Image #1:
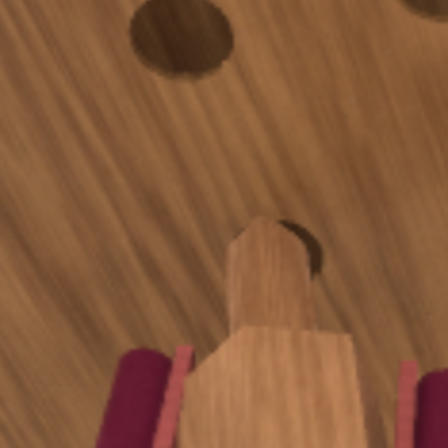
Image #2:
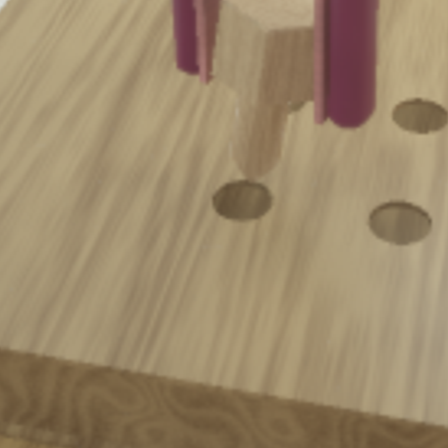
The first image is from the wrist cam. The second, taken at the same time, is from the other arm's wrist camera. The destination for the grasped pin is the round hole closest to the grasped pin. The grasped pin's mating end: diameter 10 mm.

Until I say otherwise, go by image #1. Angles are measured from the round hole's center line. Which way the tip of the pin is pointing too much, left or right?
It points too much to the left.

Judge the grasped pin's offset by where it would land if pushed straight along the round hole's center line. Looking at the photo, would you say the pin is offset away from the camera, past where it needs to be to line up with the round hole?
No

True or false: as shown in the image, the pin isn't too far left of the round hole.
False

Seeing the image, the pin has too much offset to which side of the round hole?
The left

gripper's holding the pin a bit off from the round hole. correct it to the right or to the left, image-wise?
to the right
